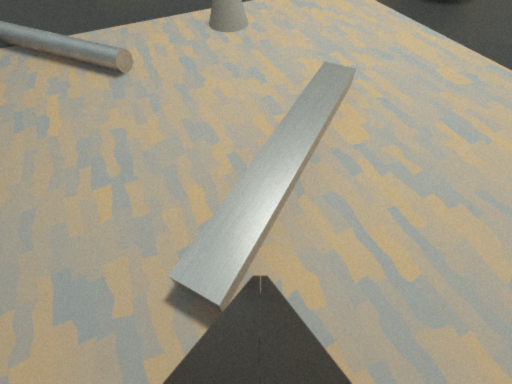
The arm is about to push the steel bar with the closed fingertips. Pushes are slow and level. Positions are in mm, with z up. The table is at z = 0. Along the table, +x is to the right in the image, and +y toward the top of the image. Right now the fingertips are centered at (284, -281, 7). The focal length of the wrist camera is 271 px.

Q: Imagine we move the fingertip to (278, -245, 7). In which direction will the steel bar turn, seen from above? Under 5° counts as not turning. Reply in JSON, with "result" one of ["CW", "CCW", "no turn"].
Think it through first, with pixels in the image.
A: The push goes from (260, 279) to (249, 212).
In the image, it goes mostly up.
The center of mass is at (288, 150).
The push's line passes left of the center of mass.
Pushing up, left of the center of mass, turns it clockwise.
Answer: {"result": "CW"}
